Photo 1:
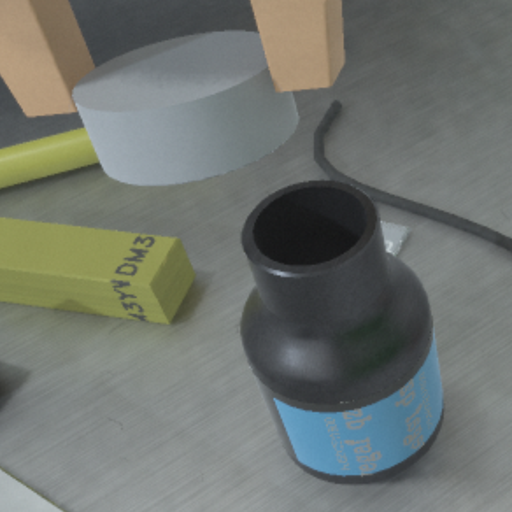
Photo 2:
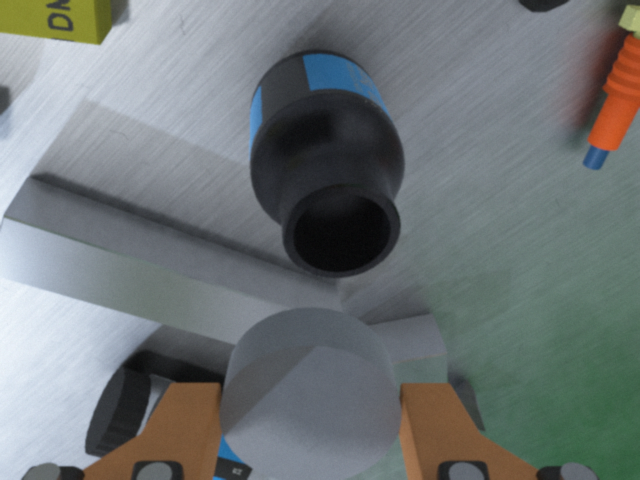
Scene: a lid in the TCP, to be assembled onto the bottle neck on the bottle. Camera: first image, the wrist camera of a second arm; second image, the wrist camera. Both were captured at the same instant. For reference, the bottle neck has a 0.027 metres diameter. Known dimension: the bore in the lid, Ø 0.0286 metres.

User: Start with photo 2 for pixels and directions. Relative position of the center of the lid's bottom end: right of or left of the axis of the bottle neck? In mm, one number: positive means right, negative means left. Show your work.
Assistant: Leading end at (310, 375), bottle neck at (342, 235)
Gap along the axis ≈ 29.0 mm
Pushed straight on, it lands at (299, 275)
Its miss has a component of 48.4 px left
Scale that way ≈ 4.33 px/mm
Offset = 48.4 / 4.33 = 11.2 mm
So: -11.2
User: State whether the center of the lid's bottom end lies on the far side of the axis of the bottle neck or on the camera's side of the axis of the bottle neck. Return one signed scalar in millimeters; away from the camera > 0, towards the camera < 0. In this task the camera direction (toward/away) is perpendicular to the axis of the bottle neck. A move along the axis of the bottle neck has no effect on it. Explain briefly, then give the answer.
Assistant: Photo 2: leading end at (310, 375), bottle neck at (342, 235)
Photo 1: leading end at (201, 139), bottle neck at (310, 224)
Let g be the gap along the axis, d the offset away from photo 2's camera, and s the offset to the right in photo 2
s ≈ -11.2 mm
In photo 2 it looks 25.2 mm out along the axis: 0.63 g + 0.78 d + 0.06 s = 25.2
In photo 1 it looks 17.0 mm out along the axis: 0.75 g - 0.64 d - 0.14 s = 17.0
Solving: g = 28.9 mm, d = 9.8 mm
So: +9.8
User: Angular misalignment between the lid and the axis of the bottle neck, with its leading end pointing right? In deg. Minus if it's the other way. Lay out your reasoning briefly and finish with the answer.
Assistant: Leading end at (310, 375)
10 mm back along its center line: (310, 413)
If it were straight, that would be at (315, 421)
The difference has a component of 3.1 px left
At about 5.63 px/mm, that's 3.1 / 5.63 = 0.6 mm
Its back end leans asin(0.6 / 10) = 3° that way, so its leading end points right
So: +3
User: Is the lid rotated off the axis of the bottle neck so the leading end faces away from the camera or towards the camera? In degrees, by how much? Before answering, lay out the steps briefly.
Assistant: If it were straight, the lid would be seen about 53° from end-on
It's seen about 40° from end-on
Its back end leans 53 - 40 = 13° towards the camera, so its leading end points away from the camera
So: away, 13°
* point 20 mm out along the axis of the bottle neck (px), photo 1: (286, 139)
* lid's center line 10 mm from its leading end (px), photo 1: (181, 78)
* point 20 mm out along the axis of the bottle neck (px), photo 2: (356, 298)
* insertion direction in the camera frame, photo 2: [-0.09, -0.62, 0.78]
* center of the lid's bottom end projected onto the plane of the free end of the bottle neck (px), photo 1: (248, 266)
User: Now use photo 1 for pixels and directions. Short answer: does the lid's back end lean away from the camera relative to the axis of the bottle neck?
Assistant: yes
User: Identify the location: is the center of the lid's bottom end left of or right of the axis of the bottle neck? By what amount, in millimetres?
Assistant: left, 13.3 mm
